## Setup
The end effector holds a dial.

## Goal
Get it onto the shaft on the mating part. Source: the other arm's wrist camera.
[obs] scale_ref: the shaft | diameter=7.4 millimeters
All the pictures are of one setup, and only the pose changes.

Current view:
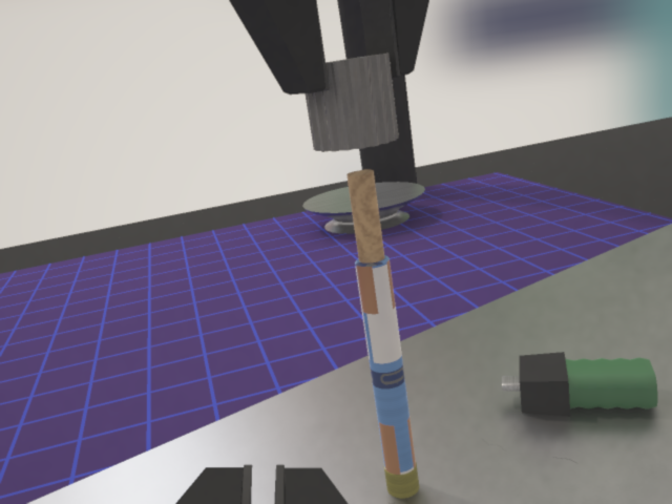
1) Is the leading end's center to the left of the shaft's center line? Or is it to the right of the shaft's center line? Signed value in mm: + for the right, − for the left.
0

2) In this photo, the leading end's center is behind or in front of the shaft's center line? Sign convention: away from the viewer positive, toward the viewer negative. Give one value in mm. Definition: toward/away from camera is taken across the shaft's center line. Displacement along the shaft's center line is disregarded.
0
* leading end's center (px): [356, 143]
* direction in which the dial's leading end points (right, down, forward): [0.15, 0.95, 0.28]

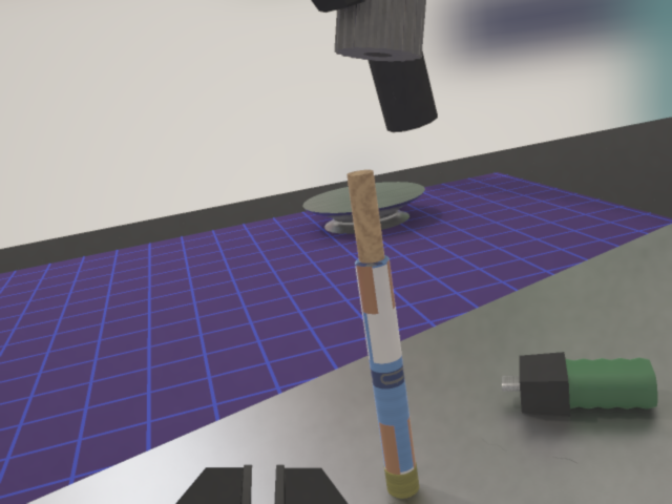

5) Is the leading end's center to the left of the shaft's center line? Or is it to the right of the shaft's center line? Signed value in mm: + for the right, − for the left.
9

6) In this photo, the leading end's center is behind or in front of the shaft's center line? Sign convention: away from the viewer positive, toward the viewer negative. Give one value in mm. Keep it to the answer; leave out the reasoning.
3
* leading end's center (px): [377, 54]
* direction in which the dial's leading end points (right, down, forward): [-0.06, 0.99, 0.15]

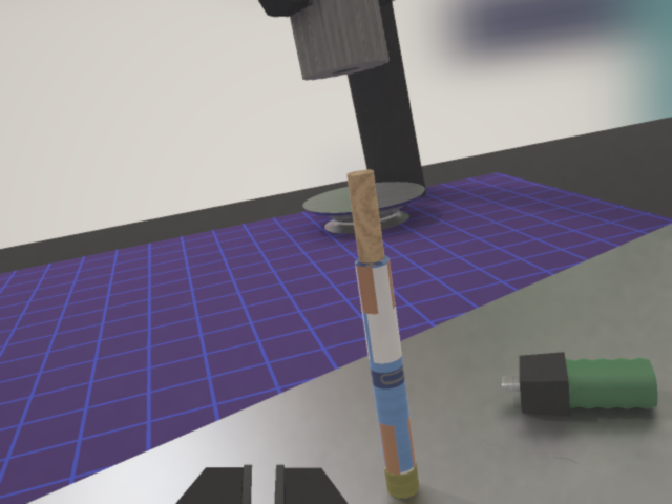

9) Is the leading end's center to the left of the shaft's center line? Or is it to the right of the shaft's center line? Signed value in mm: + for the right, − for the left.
0

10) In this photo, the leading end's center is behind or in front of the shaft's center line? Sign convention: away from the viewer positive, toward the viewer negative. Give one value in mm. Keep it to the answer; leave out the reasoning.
0
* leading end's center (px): [345, 70]
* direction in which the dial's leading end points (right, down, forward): [0.20, 0.97, 0.16]

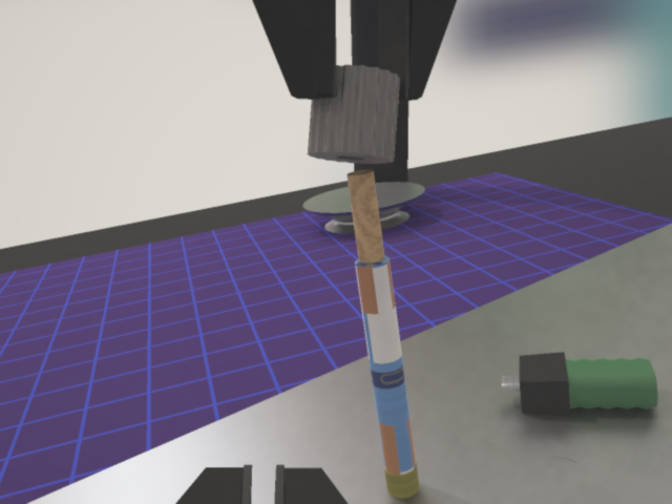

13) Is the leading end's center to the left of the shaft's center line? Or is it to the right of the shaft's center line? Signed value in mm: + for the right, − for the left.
-2

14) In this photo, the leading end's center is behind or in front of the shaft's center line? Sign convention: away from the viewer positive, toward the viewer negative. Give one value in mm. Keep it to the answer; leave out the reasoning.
-3
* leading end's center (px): [350, 158]
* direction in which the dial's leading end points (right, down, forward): [-0.08, 1.00, 0.02]

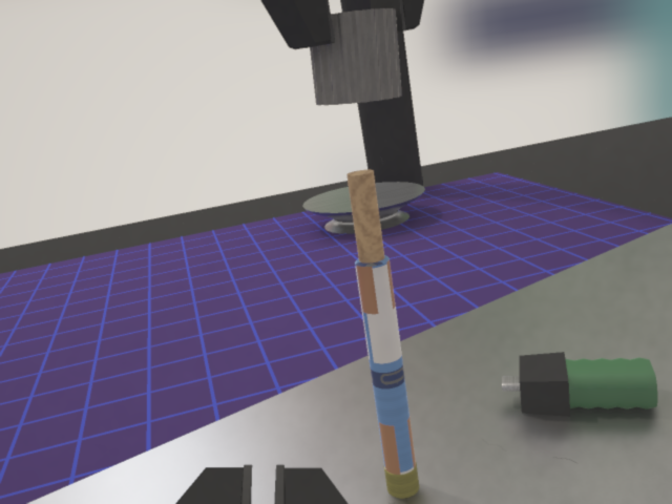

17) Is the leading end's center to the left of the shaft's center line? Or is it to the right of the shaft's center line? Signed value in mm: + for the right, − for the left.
2

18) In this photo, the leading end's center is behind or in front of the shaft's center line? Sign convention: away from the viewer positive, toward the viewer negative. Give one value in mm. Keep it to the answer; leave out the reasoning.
2
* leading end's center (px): [358, 100]
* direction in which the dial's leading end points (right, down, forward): [0.10, 0.95, 0.28]

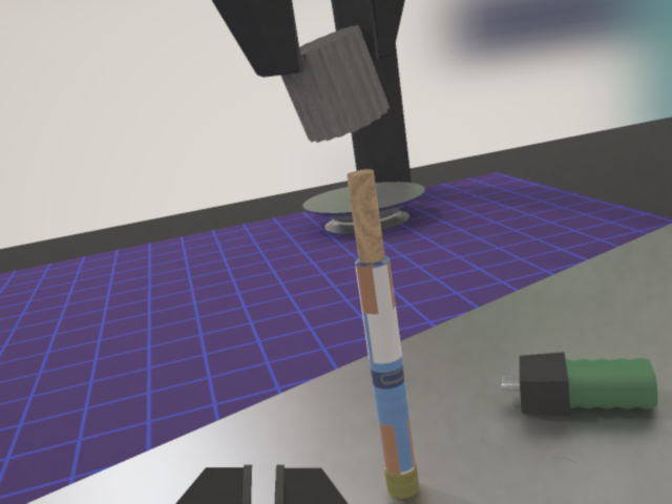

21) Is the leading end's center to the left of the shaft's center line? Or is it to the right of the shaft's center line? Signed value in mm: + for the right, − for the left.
-1

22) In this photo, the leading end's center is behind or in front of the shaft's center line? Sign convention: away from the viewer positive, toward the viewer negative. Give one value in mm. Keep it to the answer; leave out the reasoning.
-1
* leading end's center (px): [348, 123]
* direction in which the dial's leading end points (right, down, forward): [0.38, 0.84, 0.38]

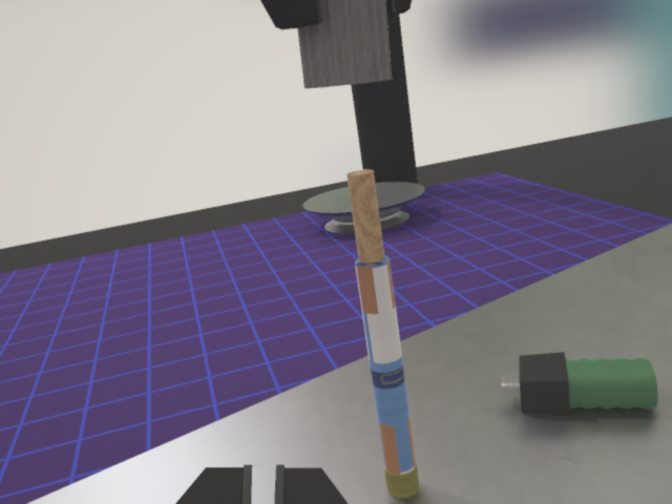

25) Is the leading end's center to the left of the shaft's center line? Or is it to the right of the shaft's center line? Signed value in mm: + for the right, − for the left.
0

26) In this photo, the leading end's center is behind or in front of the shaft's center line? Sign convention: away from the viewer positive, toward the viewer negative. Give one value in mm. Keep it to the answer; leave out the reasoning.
0
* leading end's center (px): [348, 83]
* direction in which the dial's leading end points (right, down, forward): [0.11, 0.96, 0.27]

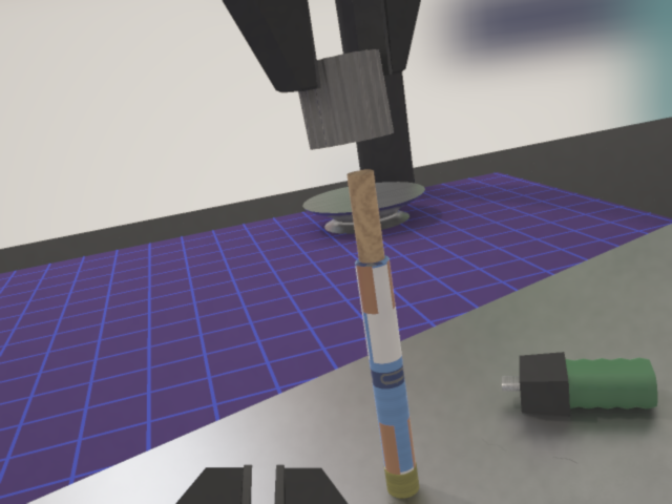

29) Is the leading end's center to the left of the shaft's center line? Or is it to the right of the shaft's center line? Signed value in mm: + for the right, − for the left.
-1

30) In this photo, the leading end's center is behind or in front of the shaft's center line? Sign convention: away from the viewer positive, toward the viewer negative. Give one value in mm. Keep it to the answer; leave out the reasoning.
1
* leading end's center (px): [351, 141]
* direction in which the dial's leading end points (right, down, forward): [0.20, 0.96, 0.20]
